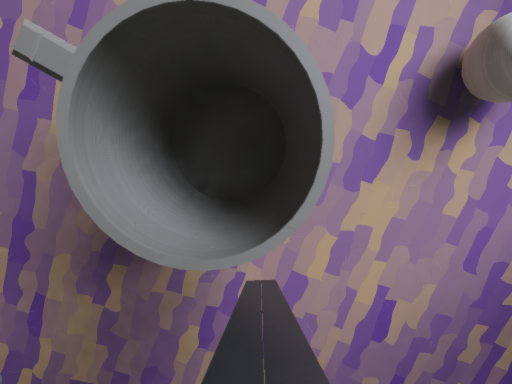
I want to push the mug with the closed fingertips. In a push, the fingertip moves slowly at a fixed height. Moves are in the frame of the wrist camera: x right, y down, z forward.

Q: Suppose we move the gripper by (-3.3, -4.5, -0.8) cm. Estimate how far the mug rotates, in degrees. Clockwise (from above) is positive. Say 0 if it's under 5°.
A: 13

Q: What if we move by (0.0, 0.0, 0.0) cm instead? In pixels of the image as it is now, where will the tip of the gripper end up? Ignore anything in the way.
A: (260, 285)

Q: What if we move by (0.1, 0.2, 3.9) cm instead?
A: (261, 266)

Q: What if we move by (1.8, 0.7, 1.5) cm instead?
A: (292, 287)
